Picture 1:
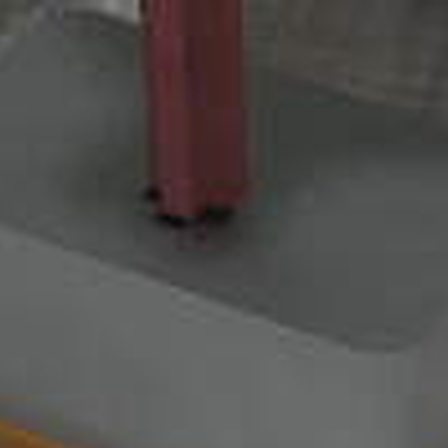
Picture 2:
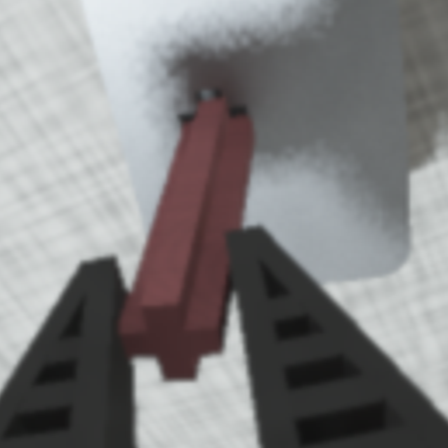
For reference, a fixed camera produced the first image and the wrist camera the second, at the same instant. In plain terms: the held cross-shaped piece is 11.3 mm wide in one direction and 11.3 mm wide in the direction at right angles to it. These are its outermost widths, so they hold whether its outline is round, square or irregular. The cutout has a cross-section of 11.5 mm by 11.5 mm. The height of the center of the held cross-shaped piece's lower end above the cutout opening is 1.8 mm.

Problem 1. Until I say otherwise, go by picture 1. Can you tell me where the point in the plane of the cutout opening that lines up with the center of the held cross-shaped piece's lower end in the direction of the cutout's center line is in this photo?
(198, 202)
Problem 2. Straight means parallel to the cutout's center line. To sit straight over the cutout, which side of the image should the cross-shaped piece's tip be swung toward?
Left
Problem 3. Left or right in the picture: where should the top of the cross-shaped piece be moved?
Right
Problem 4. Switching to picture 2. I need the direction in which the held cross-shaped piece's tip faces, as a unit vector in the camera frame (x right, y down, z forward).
[0.20, -0.55, 0.81]
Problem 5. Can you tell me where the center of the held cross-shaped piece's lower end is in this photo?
(219, 130)
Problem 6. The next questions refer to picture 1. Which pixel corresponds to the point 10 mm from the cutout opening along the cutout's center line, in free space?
(191, 131)
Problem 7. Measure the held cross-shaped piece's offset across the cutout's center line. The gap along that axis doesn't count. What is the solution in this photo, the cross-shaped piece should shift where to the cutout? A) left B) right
A
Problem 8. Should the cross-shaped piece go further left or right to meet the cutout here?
left
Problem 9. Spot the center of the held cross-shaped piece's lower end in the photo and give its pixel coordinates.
(199, 189)
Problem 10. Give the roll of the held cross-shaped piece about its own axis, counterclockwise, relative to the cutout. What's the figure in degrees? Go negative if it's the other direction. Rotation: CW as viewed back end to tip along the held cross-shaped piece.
1
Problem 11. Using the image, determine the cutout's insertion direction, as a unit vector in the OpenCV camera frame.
[-0.03, 0.70, 0.72]
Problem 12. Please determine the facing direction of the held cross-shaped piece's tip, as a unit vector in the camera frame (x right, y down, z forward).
[0.05, 0.67, 0.74]
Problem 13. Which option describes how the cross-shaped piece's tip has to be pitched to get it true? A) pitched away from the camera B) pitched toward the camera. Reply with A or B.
B
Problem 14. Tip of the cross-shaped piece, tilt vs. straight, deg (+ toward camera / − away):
-2°
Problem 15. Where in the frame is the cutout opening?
(188, 203)
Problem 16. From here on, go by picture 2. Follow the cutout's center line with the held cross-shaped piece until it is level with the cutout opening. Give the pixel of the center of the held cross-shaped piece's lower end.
(219, 125)
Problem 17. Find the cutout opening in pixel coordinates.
(213, 121)
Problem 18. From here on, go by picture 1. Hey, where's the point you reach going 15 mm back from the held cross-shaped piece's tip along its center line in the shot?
(194, 83)
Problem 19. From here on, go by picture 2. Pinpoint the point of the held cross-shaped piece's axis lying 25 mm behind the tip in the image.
(200, 214)
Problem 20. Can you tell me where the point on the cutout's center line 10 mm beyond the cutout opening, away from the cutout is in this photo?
(211, 152)
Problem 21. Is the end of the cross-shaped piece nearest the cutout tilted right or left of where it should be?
right
